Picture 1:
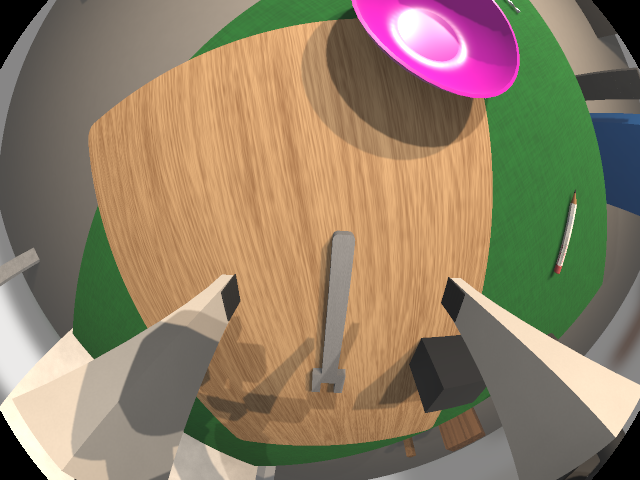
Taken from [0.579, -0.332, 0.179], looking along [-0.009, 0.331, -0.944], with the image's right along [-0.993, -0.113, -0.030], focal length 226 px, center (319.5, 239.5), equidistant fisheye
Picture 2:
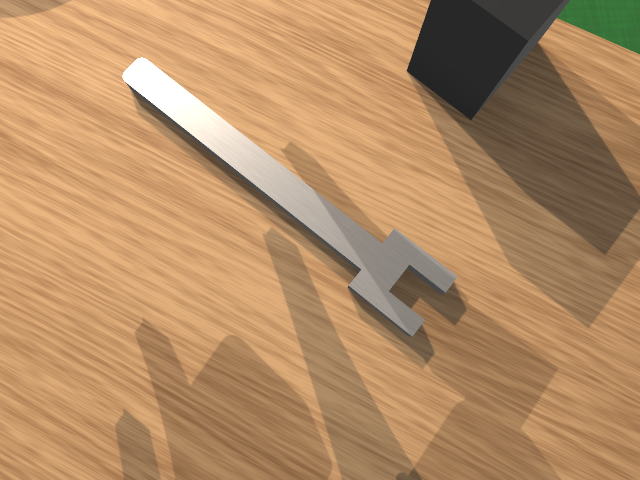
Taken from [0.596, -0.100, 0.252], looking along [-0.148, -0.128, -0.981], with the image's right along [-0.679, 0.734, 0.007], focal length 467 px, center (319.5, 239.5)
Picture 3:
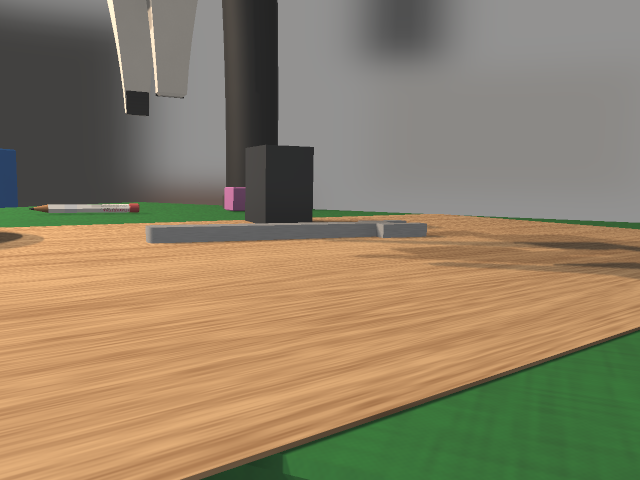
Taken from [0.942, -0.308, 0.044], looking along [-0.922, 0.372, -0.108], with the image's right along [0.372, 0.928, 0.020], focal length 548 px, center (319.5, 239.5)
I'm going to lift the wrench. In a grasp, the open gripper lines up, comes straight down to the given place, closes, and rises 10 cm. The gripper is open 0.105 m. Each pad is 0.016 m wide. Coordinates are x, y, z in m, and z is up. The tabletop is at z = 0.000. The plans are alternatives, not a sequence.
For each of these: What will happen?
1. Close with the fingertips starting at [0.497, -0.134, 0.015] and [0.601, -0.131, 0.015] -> The fingers miss it, and close on air.
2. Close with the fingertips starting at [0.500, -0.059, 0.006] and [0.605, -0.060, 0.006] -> It swings in the fingers, since they grip too far from its center of mass.
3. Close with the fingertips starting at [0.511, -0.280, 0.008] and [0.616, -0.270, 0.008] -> It swings in the fingers, since they grip too far from its center of mass.
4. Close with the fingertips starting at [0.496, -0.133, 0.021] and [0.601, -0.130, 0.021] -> The fingers miss it, and close on air.
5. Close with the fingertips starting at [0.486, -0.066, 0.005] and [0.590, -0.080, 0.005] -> It swings in the fingers, since they grip too far from its center of mass.
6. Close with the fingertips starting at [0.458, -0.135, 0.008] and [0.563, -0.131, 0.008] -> A finger hits the block on the way in.
